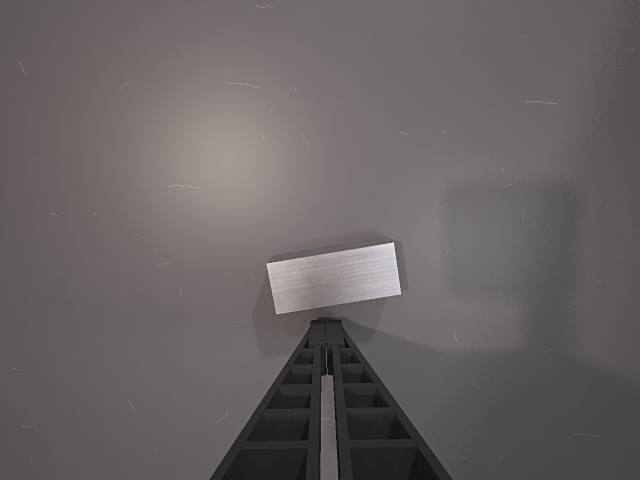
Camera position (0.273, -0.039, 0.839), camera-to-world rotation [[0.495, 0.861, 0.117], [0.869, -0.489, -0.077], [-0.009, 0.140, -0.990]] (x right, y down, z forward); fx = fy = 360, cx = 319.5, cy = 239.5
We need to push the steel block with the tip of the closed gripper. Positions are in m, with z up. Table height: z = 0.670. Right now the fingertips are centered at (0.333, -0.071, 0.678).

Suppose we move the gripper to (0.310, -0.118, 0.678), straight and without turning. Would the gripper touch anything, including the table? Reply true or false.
false

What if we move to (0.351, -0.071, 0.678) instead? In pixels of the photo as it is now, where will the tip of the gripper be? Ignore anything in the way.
(345, 366)

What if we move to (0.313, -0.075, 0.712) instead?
(290, 332)
